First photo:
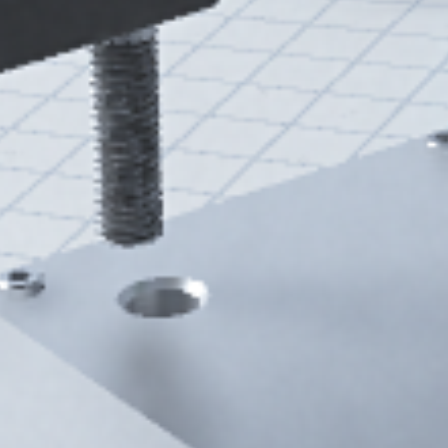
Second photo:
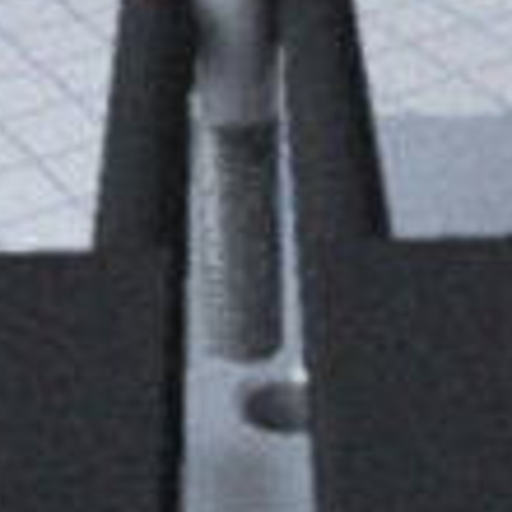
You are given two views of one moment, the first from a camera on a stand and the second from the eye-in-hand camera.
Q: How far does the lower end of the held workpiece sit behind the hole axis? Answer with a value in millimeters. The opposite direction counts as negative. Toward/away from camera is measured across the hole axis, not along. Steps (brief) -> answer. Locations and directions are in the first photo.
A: The first photo: bottom at x=129, y=234, hole at x=162, y=297
The second photo: bottom at x=243, y=346, hole at x=287, y=398
Let g be the gap along the axis, d the offset away from the first photo's camera, and s the offset to the right in the first photo
s ≈ -3.3 mm
In the first photo it looks 7.3 mm out along the axis: 0.9 g + 0.43 d = 7.3
In the second photo it looks -4.1 mm across the axis (right is positive): -0.85 d + 0.52 s = -4.1
Solving: g = 6.8 mm, d = 2.8 mm
So: 2.8
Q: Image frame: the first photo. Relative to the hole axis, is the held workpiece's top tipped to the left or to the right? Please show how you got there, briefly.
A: Bottom at x=129, y=234
20 mm back along its center line: x=124, y=70
If it were straight, that would be at x=117, y=72
The difference has a component of 6.6 px to the right
At about 8.93 px/mm, that's 6.6 / 8.93 = 0.7 mm
Its top leans asin(0.7 / 20) = 2° that way, so its bottom points to the left
So: right
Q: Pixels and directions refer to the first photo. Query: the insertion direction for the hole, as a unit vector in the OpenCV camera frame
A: [0.07, 0.93, 0.35]
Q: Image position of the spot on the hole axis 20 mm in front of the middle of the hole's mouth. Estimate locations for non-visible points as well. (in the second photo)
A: x=284, y=214
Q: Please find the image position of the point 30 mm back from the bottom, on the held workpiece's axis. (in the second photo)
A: x=237, y=53
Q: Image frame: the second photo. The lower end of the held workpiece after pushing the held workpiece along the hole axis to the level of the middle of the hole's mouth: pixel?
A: x=244, y=408
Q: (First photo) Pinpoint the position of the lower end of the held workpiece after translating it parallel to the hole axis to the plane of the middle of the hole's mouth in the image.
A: x=133, y=288
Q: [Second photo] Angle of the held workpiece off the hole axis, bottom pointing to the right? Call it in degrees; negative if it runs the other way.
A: 0
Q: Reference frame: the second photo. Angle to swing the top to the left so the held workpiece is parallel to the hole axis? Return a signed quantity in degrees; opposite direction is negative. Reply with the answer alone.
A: 0
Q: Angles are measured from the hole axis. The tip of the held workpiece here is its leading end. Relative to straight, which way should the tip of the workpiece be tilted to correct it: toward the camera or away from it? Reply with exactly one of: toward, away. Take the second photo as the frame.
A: away
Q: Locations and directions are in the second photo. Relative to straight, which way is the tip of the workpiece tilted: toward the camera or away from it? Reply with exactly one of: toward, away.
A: toward
